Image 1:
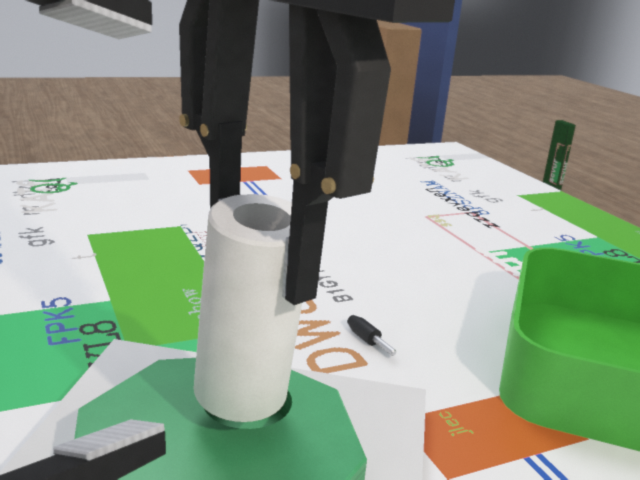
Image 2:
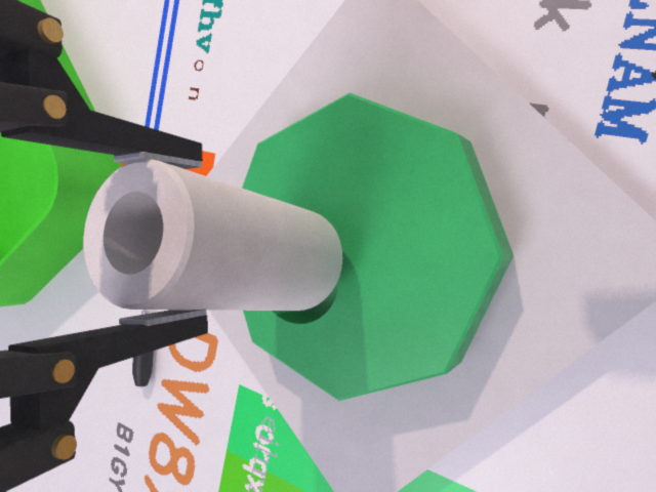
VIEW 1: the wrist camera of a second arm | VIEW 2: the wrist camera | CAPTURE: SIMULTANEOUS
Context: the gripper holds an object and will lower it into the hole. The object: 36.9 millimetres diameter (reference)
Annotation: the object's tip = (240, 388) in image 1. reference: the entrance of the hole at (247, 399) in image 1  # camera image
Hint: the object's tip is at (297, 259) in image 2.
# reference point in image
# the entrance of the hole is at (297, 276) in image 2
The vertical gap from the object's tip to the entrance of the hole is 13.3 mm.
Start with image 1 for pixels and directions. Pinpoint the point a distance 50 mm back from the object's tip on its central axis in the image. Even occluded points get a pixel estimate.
(254, 282)
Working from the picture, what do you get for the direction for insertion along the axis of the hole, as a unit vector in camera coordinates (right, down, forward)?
[-0.07, 0.92, 0.39]
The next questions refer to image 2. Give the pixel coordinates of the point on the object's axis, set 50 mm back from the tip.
(206, 244)
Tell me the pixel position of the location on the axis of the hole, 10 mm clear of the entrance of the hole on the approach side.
(283, 278)
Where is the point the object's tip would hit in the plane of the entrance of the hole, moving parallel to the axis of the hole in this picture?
(315, 258)
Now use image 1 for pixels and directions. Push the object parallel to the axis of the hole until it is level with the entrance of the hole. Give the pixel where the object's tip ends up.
(239, 415)
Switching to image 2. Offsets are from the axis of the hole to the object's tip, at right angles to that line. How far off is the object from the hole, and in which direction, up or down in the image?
6.3 mm up
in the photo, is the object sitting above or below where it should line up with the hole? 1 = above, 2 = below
1
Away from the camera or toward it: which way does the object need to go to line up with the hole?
away
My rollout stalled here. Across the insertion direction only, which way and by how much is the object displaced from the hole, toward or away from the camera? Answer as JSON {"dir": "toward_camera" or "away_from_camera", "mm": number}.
{"dir": "toward_camera", "mm": 9.1}
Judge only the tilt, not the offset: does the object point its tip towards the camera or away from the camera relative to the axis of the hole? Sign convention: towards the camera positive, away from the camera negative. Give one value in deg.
-1
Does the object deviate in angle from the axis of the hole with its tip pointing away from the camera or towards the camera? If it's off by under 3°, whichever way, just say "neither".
neither
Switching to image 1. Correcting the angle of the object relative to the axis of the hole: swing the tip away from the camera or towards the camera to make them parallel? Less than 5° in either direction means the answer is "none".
towards
